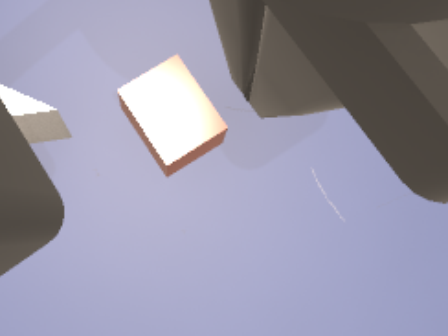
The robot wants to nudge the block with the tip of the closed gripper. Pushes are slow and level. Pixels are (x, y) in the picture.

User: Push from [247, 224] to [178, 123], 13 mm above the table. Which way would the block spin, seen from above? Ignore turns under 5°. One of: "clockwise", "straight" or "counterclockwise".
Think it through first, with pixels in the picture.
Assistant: In the picture, it goes mostly up.
The center of mass is at [171, 117]. Projected to the push's height, it's at [171, 112].
The push's line passes through the center of mass.
Pushing up, through the center of mass, slides it with almost no turn.
Answer: straight
